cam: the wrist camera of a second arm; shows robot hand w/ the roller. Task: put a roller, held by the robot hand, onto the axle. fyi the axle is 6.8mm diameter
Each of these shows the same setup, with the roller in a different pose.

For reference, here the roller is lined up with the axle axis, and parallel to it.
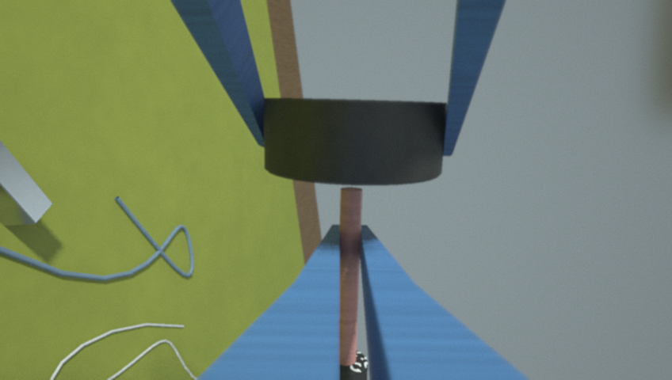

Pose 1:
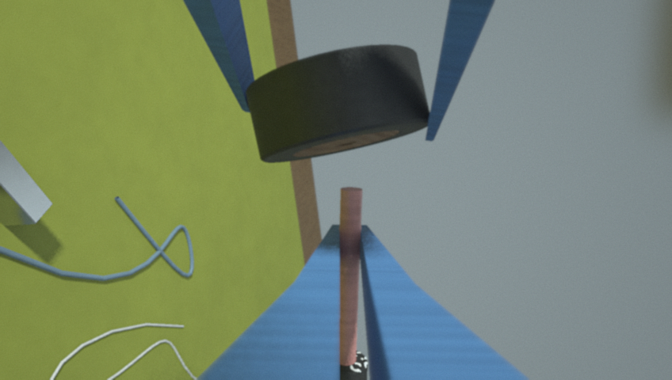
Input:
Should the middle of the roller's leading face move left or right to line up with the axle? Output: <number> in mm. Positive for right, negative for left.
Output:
2.1

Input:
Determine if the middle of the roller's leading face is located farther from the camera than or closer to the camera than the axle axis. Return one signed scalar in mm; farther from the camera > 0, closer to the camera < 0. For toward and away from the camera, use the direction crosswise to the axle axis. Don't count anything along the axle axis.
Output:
2.9

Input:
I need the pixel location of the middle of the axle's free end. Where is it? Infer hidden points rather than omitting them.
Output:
(351, 189)

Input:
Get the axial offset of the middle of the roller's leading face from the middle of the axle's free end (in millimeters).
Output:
13.2 mm

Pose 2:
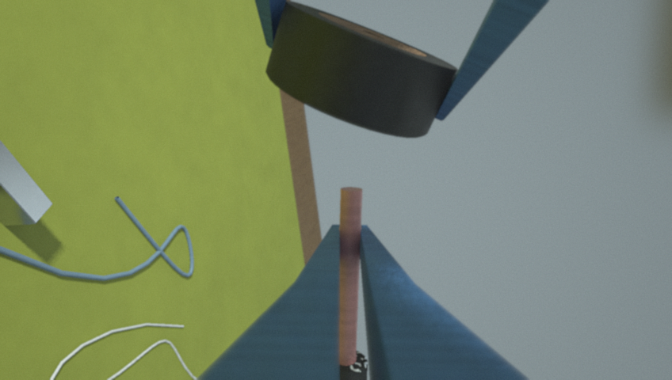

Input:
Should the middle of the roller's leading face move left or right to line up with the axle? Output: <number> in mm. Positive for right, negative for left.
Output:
2.0

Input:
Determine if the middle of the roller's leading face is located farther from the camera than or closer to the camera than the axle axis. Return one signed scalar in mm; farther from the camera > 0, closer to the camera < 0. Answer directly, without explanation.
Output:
6.6

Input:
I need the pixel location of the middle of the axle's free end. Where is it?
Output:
(351, 189)

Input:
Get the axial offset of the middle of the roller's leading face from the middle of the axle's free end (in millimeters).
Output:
26.3 mm

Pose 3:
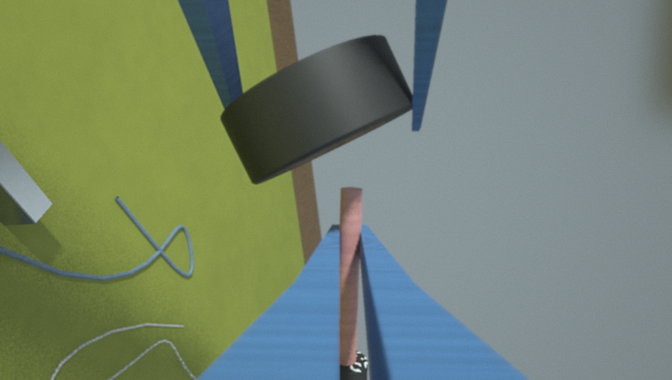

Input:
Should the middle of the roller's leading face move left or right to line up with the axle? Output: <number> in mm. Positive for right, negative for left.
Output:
5.3

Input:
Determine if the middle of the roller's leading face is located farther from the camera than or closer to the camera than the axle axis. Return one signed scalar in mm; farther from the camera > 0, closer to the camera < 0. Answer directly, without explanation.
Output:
-2.5

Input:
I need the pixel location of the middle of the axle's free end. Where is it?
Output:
(351, 189)

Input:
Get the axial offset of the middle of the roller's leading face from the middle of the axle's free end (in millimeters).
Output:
12.9 mm

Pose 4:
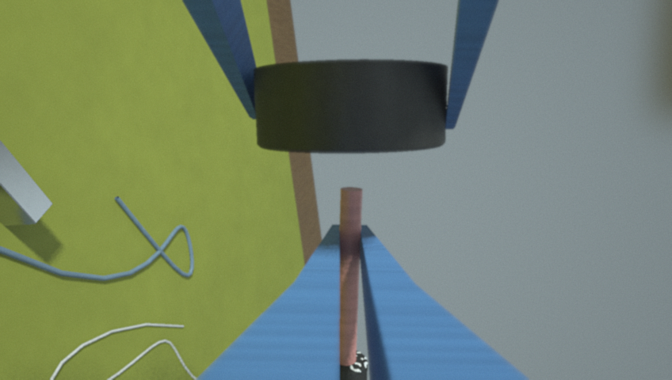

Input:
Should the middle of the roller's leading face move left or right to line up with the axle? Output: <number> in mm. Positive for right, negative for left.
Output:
0.8

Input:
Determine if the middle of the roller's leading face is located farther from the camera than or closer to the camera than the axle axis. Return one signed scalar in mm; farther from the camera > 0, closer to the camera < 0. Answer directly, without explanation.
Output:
-5.6

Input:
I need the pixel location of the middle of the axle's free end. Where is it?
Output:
(351, 189)

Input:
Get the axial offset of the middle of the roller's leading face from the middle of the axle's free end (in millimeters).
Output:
14.0 mm
